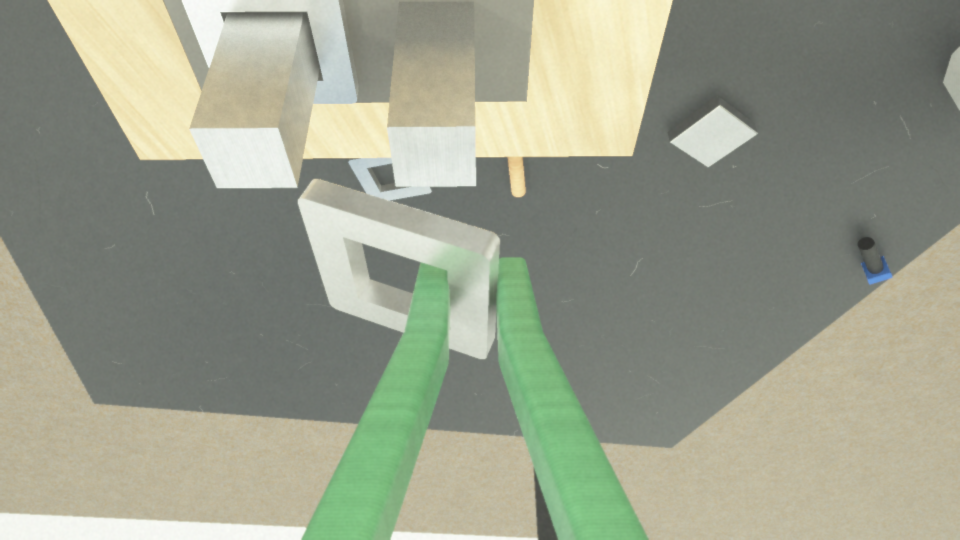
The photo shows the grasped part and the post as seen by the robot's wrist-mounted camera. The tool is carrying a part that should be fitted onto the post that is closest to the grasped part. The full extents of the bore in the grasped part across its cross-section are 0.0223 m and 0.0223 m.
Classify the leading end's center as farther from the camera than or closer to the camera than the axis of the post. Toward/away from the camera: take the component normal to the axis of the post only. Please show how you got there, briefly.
Leading end at x=410, y=264, post at x=433, y=158
Gap along the axis ≈ 29.8 mm
Pushed straight on, it lands at x=416, y=162
Its miss has a component of 5.1 px farther from the camera
Scale that way ≈ 2.97 px/mm
Offset = 5.1 / 2.97 = 1.7 mm
=> Farther
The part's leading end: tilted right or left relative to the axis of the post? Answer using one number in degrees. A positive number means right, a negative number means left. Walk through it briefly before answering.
Leading end at x=410, y=264
10 mm back along its center line: x=390, y=301
If it were straight, that would be at x=408, y=305
The difference has a component of 18.2 px left
At about 4.94 px/mm, that's 18.2 / 4.94 = 3.7 mm
Its back end leans asin(3.7 / 10) = 22° that way, so its leading end points right
=> 22
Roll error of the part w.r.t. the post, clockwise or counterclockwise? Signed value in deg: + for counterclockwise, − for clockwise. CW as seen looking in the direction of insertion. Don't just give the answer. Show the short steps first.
Across its leading end, its midline runs from x=328, y=238 to x=497, y=293
Matched to the post, that would run from x=328, y=238 to x=497, y=292
So it's rolled about 0°
=> 0
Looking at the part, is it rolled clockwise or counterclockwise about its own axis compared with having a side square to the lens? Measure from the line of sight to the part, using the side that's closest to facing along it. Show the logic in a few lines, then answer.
Across its leading end, its midline runs from x=328, y=238 to x=497, y=293
Square to the camera, that would run from x=327, y=219 to x=491, y=308
So it's rolled about 20° counterclockwise
=> Counterclockwise
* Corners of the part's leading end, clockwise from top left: x=310, y=175, x=500, y=233, x=495, y=340, x=342, y=288
